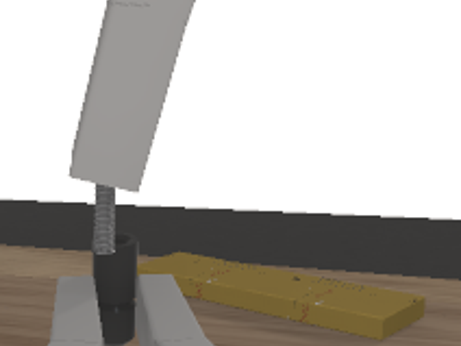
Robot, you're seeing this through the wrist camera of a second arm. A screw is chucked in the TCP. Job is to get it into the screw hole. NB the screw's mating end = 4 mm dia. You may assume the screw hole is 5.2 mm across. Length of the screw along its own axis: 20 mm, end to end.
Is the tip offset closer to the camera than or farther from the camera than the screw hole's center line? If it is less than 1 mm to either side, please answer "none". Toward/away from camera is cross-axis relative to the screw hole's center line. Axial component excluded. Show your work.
Tip at (104, 251), screw hole at (115, 239)
Gap along the axis ≈ 2.1 mm
Pushed straight in, it lands at (104, 261)
Its miss has a component of 23.0 px closer to the camera
Scale that way ≈ 1.75 px/mm
Offset = 23.0 / 1.75 = 13.1 mm
Final answer: closer
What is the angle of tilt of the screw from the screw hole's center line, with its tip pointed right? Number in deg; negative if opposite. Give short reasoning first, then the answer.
Tip at (104, 251)
10 mm back along its center line: (104, 201)
If it were straight, that would be at (104, 201)
The difference has a component of 0.0 px right
At about 5.34 px/mm, that's 0.0 / 5.34 = 0.0 mm
Its back end leans asin(0.0 / 10) = 0° that way
Final answer: 0
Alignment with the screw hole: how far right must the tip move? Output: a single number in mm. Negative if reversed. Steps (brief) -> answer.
Tip at (104, 251), screw hole at (115, 239)
Gap along the axis ≈ 2.1 mm
Pushed straight in, it lands at (104, 261)
Its miss has a component of 10.9 px left
Scale that way ≈ 4.98 px/mm
Offset = 10.9 / 4.98 = 2.2 mm
Final answer: 2.2
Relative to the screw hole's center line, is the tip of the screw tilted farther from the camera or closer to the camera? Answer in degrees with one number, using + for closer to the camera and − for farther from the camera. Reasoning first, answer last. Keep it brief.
If it were straight, the screw would be seen about 69° from end-on
It's seen about 69° from end-on
Its back end leans 69 - 69 = 0°
Final answer: 0
